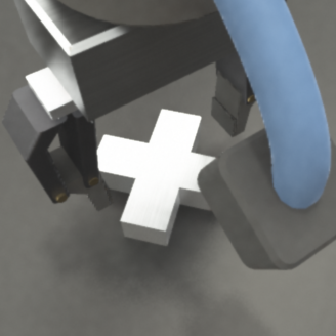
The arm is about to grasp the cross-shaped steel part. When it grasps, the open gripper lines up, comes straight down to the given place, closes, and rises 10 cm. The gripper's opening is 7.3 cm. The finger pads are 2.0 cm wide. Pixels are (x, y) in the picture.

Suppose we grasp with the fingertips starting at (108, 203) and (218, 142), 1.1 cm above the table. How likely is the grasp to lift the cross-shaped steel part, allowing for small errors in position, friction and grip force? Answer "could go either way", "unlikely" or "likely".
likely
